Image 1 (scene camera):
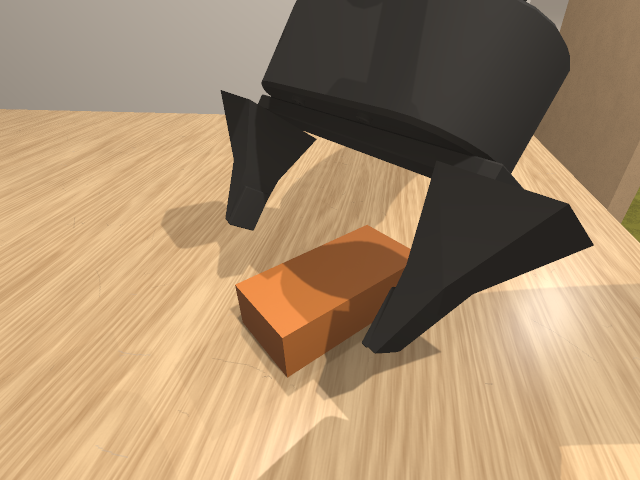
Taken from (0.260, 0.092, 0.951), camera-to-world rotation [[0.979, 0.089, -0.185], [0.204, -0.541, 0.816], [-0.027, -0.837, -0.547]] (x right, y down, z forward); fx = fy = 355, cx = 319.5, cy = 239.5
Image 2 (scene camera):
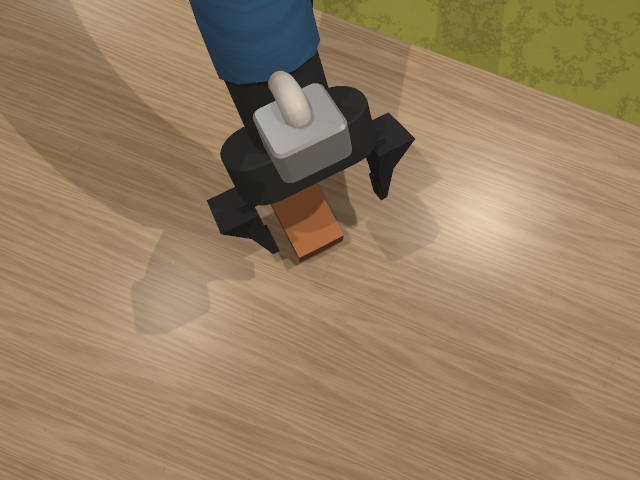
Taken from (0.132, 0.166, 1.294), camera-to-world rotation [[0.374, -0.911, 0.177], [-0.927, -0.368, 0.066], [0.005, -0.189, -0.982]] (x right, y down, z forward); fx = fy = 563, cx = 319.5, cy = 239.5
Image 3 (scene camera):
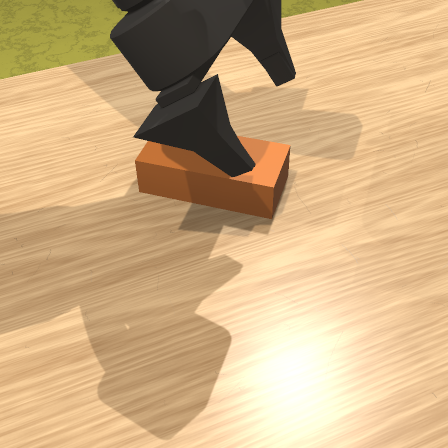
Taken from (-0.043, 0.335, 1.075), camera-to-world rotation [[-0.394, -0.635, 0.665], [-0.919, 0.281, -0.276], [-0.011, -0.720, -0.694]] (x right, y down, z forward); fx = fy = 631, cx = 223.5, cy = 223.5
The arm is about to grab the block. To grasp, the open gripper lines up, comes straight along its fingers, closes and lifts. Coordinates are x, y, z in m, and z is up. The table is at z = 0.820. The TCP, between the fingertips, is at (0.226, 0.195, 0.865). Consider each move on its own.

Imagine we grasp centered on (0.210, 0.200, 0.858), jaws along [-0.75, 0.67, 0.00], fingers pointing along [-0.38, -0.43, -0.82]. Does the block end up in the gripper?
No

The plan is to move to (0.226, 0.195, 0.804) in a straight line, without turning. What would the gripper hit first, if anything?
The table

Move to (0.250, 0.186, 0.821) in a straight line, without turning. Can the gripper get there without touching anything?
No.

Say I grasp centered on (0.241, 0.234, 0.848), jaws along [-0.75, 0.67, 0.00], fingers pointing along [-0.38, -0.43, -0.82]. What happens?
It slips out as the fingers close.

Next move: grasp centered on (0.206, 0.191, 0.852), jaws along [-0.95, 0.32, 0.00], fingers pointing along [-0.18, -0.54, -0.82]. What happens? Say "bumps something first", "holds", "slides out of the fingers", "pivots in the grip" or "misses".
misses

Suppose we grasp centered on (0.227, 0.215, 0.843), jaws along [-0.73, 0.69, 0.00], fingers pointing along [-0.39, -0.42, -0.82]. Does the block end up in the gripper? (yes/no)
yes

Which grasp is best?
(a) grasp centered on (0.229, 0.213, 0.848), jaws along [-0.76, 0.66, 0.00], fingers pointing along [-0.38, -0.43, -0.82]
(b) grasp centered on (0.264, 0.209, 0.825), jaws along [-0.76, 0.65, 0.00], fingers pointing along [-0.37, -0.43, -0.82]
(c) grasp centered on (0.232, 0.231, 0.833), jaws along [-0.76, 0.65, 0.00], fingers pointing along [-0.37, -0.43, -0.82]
(c)

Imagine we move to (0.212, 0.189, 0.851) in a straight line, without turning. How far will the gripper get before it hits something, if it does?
All the way

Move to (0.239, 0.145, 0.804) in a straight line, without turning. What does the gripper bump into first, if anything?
The block
